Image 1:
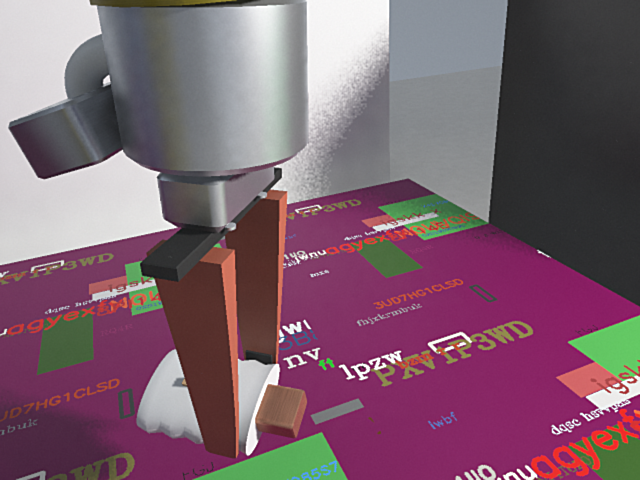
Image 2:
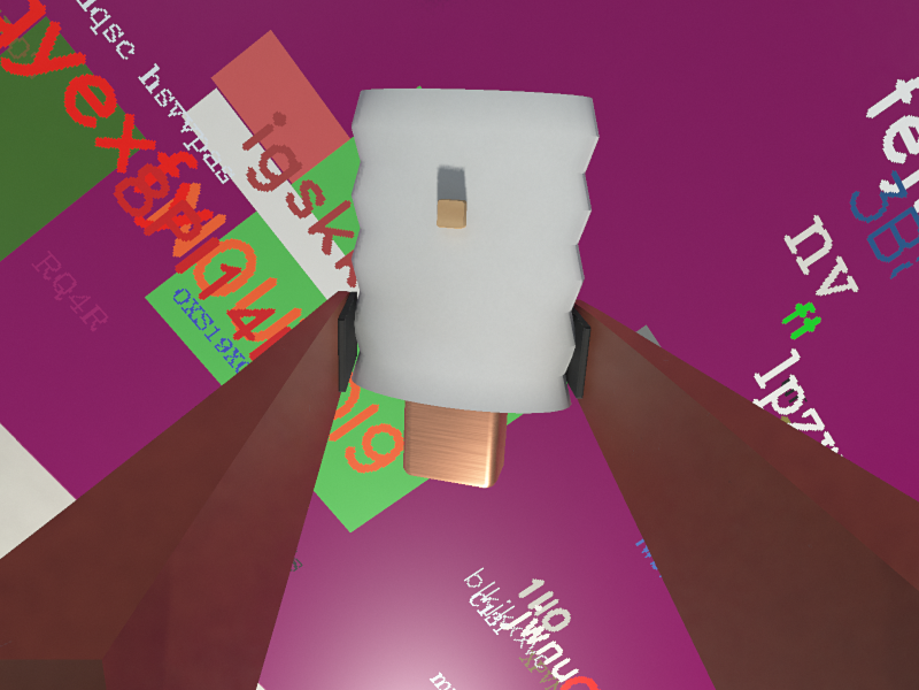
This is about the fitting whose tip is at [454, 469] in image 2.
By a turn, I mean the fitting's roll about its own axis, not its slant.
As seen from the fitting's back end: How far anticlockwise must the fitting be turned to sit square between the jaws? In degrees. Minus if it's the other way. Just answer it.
17

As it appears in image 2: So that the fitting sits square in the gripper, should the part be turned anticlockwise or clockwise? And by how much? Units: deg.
17° anticlockwise
